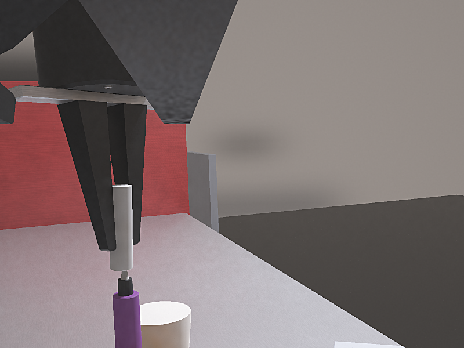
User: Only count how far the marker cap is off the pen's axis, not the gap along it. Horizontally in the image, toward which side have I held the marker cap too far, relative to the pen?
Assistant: The left.
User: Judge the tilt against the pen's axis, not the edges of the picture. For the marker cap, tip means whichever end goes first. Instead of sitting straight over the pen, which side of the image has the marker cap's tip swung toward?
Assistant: Left
